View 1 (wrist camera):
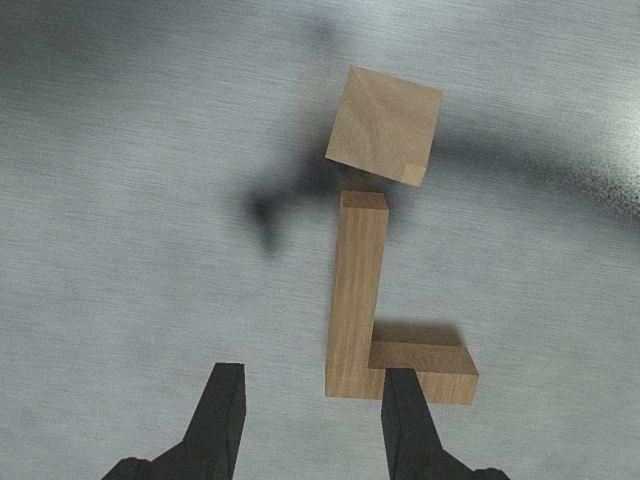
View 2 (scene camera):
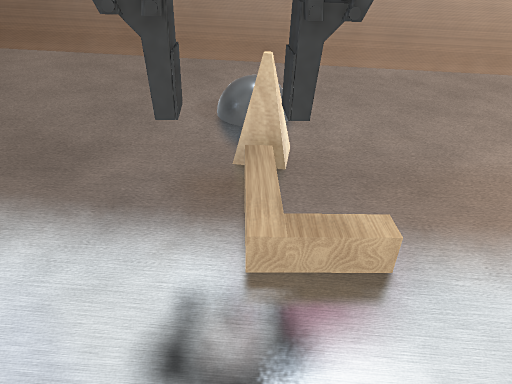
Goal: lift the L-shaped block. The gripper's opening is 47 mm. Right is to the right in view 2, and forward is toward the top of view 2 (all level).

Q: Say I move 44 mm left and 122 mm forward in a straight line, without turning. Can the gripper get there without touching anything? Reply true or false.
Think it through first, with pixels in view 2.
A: Path of the gripper's tip: [233, 111] to [180, 51]
Height above the table: 61 mm to 61 mm
Nothing is in the way.
Answer: true
